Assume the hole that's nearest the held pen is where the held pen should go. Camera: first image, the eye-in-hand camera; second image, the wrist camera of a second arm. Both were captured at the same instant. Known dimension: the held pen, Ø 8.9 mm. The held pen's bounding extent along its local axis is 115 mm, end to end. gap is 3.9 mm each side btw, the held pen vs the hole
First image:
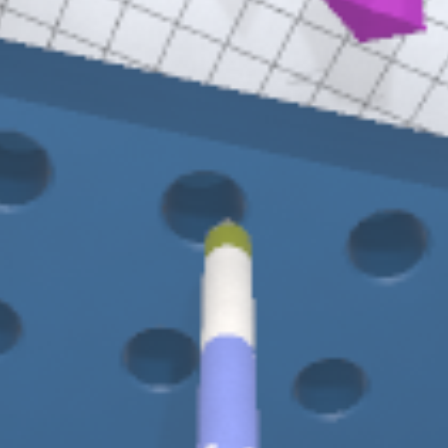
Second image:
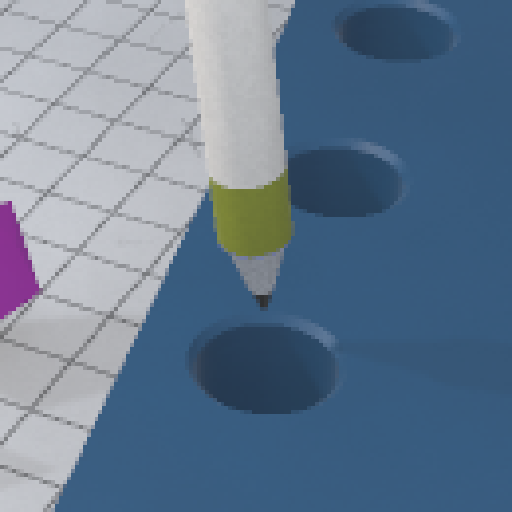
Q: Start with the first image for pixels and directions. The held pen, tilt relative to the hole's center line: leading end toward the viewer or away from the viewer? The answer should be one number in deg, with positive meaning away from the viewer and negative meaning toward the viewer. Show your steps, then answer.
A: Leading end at (227, 220)
50 mm back along its center line: (227, 348)
If it were straight, that would be at (241, 377)
The difference has a component of 28.6 px toward the viewer
At about 4.69 px/mm, that's 28.6 / 4.69 = 6.1 mm
Its tail end leans asin(6.1 / 50) = 7° that way, so its leading end points away from the viewer
Answer: 7
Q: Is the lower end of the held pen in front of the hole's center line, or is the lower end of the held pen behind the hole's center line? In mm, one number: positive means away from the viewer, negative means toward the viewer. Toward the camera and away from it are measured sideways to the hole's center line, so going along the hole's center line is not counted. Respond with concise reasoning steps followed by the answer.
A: The first image: leading end at (227, 220), hole at (203, 210)
The second image: leading end at (263, 306), hole at (266, 361)
Let g be the gap along the axis, d the offset away from the first image's camera, and s the offset to the right in the first image
s ≈ 4.7 mm
In the first image it looks 2.1 mm out along the axis: 0.52 g + 0.85 d - 0.02 s = 2.1
In the second image it looks 6.3 mm out along the axis: 0.78 g + 0.06 d + 0.62 s = 6.3
Solving: g = 4.3 mm, d = -0.1 mm
Answer: -0.1
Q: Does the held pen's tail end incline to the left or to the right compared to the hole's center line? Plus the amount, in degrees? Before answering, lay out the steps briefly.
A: Leading end at (227, 220)
50 mm back along its center line: (227, 348)
If it were straight, that would be at (241, 377)
The difference has a component of 12.0 px to the left
At about 6.03 px/mm, that's 12.0 / 6.03 = 2.0 mm
Its tail end leans asin(2.0 / 50) = 2° that way, so its leading end points to the right
Answer: Left, 2°
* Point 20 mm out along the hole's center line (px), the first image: (207, 265)
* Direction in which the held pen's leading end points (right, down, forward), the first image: [0.00, -0.52, 0.85]
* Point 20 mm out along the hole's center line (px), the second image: (271, 220)
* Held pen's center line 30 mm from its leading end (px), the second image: (238, 98)
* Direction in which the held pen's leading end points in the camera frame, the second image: [0.14, 0.84, 0.52]
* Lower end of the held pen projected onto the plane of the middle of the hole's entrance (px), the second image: (262, 336)
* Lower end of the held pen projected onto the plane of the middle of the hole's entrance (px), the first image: (226, 208)
